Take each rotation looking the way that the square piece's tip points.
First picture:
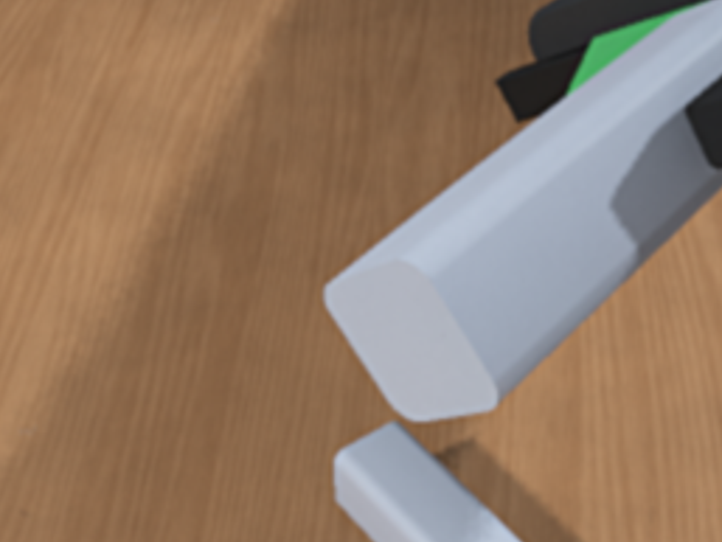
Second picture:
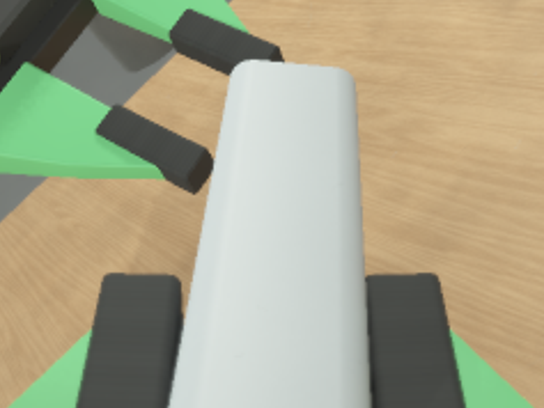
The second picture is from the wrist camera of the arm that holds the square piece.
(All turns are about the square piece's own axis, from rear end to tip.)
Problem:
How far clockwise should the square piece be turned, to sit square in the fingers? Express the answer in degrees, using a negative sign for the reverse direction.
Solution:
-5
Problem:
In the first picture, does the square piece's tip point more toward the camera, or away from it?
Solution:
Toward
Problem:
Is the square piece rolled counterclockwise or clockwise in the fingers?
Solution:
Clockwise
